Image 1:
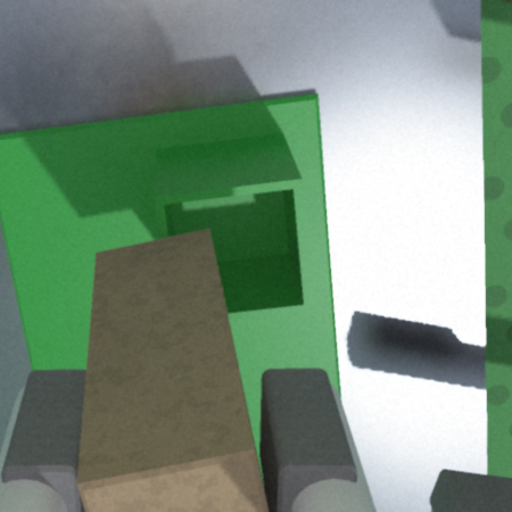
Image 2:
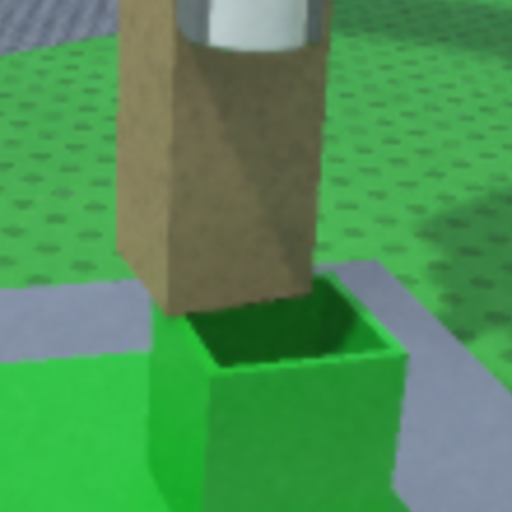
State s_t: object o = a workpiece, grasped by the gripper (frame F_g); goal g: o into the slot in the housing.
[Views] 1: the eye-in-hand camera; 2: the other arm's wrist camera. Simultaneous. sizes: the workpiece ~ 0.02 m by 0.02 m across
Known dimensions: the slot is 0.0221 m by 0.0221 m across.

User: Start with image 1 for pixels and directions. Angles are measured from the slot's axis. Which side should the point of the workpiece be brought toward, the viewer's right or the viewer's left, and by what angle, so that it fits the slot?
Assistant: The viewer's right, 2°
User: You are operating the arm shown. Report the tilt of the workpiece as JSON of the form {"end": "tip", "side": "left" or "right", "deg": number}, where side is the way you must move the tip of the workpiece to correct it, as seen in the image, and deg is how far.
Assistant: {"end": "tip", "side": "right", "deg": 2}
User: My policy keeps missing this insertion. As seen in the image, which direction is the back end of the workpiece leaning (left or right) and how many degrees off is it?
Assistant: Right, 2 degrees
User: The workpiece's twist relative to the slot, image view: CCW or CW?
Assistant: CCW
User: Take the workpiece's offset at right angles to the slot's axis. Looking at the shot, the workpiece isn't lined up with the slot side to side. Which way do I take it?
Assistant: Right
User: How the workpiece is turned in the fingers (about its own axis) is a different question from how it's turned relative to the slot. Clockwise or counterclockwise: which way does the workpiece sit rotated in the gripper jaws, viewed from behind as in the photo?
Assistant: Counterclockwise
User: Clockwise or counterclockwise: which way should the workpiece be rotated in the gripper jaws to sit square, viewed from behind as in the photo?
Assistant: Clockwise
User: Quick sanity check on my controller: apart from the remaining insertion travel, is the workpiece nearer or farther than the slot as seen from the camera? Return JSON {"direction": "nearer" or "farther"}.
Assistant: {"direction": "farther"}
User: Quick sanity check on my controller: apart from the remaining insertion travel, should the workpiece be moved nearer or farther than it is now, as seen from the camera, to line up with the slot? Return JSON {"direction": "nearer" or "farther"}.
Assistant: {"direction": "nearer"}
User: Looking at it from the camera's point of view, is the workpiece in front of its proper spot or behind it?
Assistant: behind
